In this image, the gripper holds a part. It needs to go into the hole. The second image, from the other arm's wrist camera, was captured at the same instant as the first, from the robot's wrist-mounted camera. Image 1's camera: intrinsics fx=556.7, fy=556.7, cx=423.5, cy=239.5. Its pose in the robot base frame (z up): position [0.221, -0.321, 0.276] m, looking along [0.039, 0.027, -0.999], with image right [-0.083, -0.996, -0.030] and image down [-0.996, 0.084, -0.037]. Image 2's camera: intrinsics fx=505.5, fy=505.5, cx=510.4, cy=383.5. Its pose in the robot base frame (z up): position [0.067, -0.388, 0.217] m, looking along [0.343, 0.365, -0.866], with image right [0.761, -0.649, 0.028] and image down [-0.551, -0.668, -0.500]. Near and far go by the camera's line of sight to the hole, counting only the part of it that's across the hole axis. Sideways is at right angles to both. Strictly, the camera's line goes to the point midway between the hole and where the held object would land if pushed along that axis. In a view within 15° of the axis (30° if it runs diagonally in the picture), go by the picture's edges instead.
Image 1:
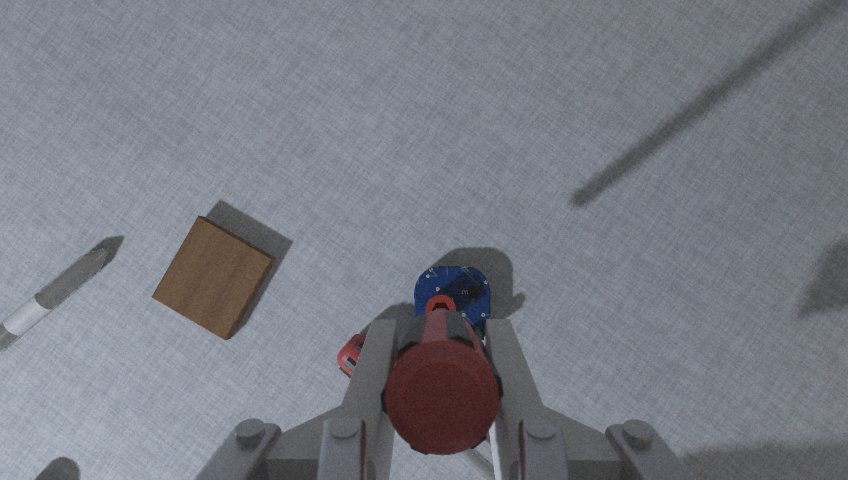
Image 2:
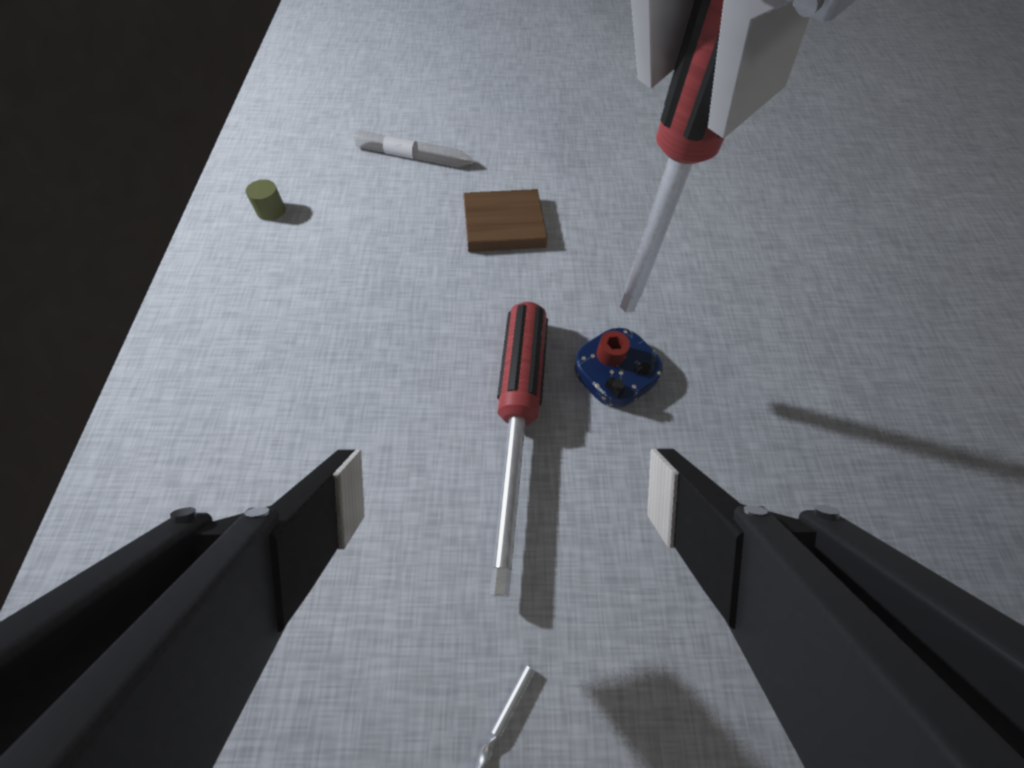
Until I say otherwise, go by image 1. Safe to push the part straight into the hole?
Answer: Yes. It's lined up and straight, so guide it straight in.
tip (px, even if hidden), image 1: (440, 316)
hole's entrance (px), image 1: (440, 310)
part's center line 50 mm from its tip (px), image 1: (441, 331)
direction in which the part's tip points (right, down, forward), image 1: [0.03, 0.04, 1.00]
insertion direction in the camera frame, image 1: [0.03, 0.04, 1.00]
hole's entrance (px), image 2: (615, 342)
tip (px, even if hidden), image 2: (628, 307)
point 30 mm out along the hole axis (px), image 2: (629, 302)
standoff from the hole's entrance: 0.0271 m
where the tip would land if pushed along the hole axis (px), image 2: (615, 343)
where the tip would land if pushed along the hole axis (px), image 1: (440, 310)
